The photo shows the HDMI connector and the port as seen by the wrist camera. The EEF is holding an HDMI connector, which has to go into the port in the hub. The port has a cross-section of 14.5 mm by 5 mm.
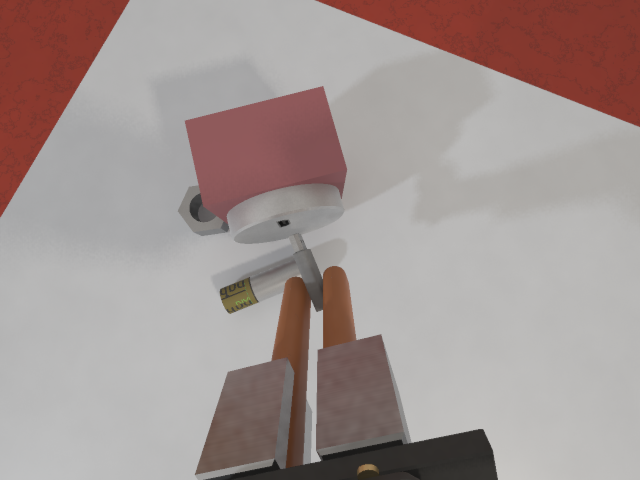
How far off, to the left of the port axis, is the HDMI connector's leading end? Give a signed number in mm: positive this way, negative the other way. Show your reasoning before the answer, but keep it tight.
Tip at [295, 235], port at [284, 223]
Gap along the axis ≈ 8.3 mm
Pushed straight in, it lands at [291, 219]
Its miss has a component of 7.7 px to the right
Scale that way ≈ 1.92 px/mm
Offset = 7.7 / 1.92 = 4.0 mm
=> -4.0

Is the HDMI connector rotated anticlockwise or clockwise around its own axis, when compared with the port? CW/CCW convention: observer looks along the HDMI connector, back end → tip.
Anticlockwise

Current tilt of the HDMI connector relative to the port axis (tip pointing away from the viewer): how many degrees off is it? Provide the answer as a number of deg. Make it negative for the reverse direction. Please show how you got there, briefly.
If it were straight, the HDMI connector would be seen about 80° from end-on
It's seen about 84° from end-on
Its back end leans 84 - 80 = 4° away from the viewer, so its tip points toward the viewer
=> -4

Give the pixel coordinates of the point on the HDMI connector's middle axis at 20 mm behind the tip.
[309, 271]

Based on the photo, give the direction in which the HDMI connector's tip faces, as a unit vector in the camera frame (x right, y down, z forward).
[-0.38, -0.92, 0.07]

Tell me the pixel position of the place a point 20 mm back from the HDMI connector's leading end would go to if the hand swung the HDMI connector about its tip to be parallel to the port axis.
[304, 272]

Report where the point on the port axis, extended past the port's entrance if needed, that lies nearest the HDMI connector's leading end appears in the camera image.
[287, 238]
